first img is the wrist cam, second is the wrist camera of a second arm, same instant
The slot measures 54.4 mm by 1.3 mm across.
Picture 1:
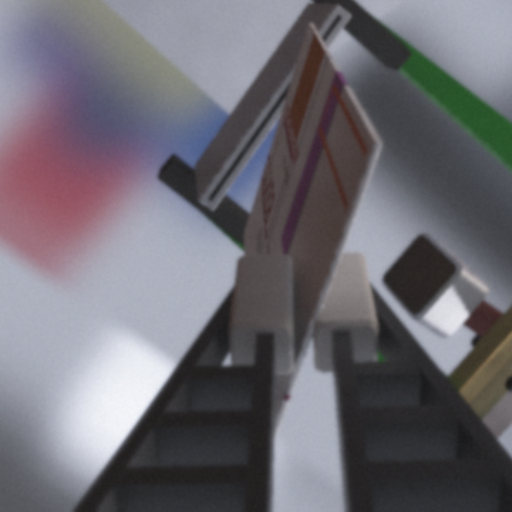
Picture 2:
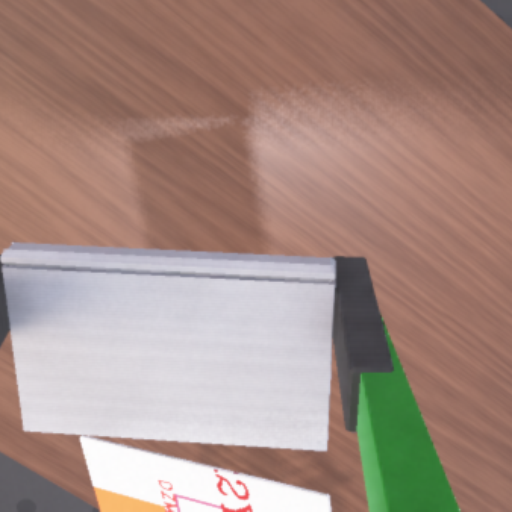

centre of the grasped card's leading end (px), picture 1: (276, 133)
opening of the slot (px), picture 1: (273, 109)
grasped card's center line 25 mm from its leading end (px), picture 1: (282, 169)
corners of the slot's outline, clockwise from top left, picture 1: (335, 17), (340, 20), (214, 198), (209, 195)
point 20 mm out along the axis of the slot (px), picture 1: (286, 123)
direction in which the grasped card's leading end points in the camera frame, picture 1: [-0.06, -0.34, 0.94]
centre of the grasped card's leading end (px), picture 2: (193, 463)
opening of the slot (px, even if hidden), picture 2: (175, 433)
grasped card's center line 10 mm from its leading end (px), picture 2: (202, 504)
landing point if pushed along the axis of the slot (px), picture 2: (193, 446)
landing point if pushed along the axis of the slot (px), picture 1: (274, 130)
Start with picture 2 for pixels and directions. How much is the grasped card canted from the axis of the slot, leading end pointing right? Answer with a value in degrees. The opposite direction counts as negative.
-8
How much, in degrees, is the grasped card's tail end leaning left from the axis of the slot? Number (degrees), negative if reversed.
-8
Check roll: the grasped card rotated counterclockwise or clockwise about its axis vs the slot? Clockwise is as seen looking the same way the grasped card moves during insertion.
counterclockwise
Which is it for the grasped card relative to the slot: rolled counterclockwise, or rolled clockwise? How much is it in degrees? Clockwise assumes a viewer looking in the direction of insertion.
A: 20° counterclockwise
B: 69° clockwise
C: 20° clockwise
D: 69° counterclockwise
A
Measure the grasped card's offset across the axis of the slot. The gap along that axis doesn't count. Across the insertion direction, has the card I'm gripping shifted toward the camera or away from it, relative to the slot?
It has shifted toward the camera.
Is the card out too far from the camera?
No
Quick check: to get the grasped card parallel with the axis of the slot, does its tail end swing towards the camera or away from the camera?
away
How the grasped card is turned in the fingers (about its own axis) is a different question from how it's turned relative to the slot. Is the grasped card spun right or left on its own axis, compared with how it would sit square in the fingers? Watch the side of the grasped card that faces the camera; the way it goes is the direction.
right
